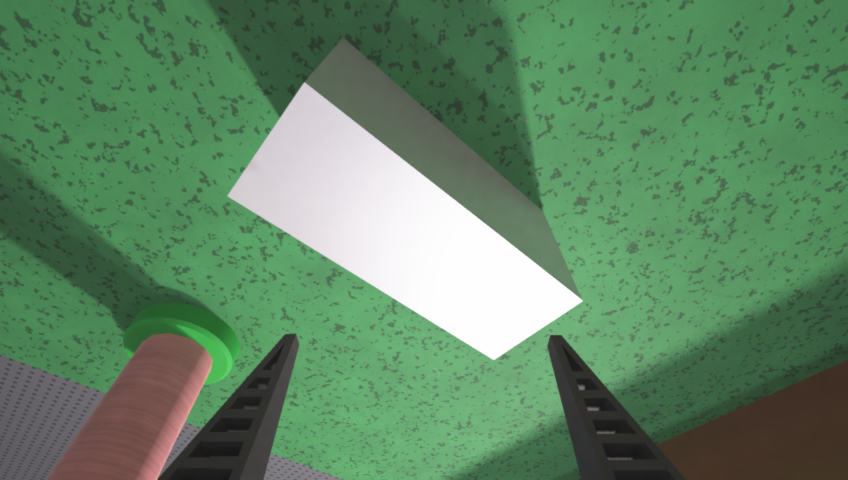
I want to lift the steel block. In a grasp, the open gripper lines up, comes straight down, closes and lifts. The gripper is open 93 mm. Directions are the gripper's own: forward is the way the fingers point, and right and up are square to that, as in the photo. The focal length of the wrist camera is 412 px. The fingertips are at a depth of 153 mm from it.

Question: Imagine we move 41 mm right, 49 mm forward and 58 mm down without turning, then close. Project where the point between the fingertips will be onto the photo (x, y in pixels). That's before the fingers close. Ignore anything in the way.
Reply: (497, 341)

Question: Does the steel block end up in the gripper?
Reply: No.
